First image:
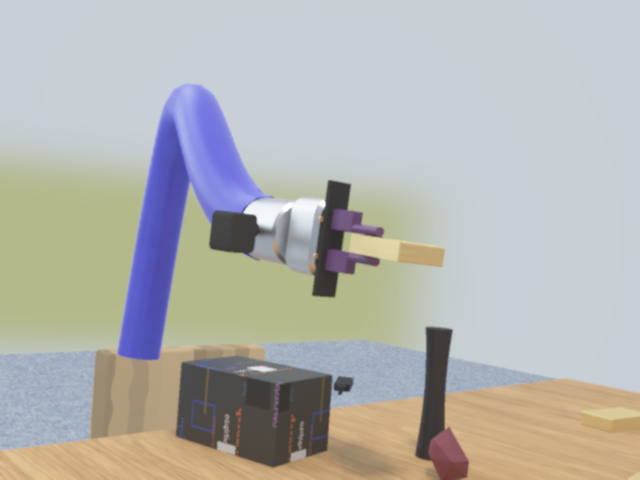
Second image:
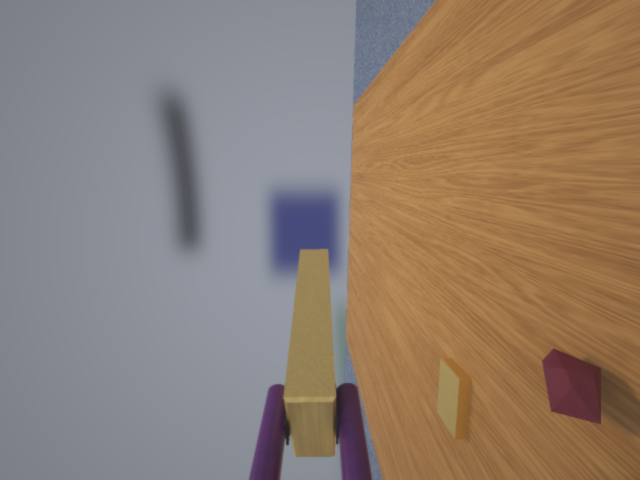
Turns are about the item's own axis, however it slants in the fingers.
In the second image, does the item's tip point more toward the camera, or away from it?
away
